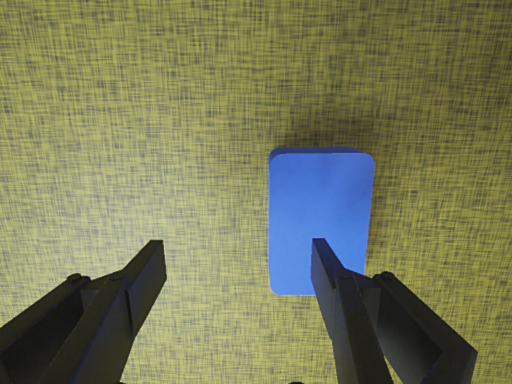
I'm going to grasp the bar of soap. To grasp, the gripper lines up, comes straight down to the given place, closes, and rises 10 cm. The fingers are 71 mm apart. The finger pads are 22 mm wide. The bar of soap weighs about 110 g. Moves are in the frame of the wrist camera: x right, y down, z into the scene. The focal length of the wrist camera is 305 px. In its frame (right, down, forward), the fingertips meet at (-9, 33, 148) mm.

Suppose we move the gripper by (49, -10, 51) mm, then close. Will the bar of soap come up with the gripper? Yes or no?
Yes
